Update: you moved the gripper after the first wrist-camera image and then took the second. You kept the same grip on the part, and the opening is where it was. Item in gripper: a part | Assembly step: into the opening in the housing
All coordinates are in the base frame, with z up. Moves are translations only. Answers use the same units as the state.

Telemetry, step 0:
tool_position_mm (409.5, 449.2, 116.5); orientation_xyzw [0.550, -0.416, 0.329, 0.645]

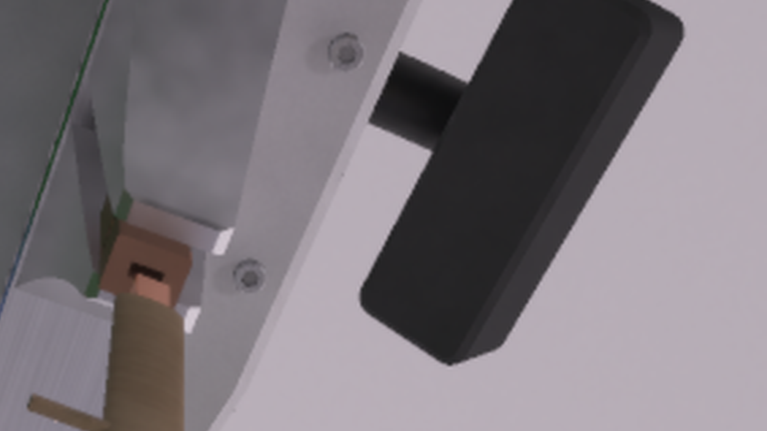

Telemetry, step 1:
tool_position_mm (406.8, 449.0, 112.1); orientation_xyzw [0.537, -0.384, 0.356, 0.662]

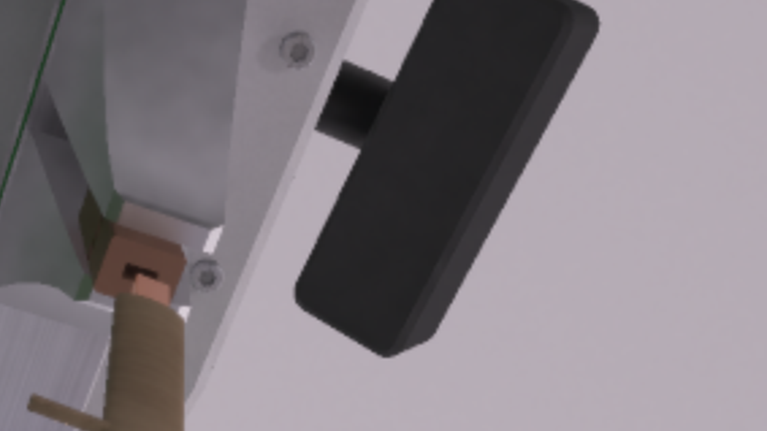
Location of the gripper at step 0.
(409.5, 449.2, 116.5)
